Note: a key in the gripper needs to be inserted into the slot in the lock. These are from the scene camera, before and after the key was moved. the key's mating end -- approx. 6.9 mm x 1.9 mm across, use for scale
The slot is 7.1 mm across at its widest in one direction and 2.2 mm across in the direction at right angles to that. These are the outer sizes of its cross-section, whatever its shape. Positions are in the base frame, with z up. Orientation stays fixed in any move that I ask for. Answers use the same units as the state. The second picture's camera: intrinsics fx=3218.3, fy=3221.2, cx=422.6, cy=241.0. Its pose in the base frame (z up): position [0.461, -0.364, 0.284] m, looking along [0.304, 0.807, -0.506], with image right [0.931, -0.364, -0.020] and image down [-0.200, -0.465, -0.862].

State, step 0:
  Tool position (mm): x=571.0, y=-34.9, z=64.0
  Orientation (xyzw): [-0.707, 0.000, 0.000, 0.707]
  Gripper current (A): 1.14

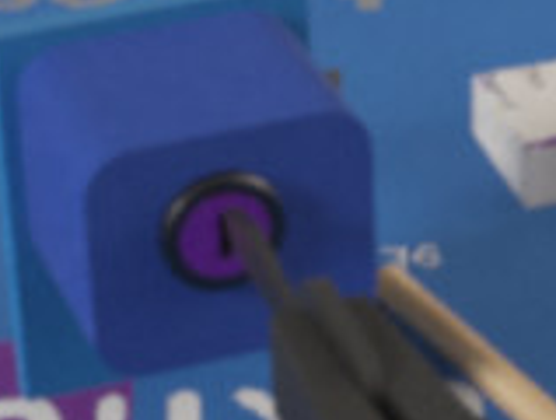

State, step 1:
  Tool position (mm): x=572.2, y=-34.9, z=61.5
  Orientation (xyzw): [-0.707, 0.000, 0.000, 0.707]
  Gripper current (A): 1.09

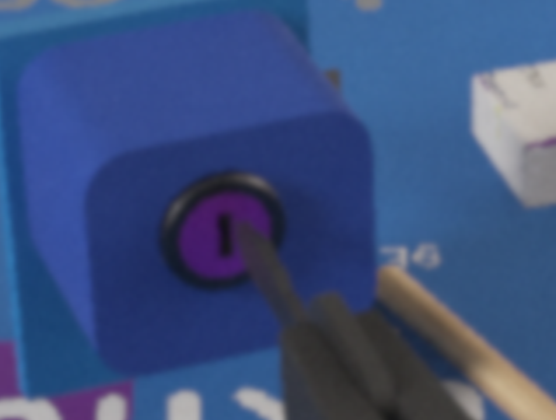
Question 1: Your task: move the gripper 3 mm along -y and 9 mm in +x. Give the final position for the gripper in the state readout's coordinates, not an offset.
x=581.2, y=-37.9, z=61.5
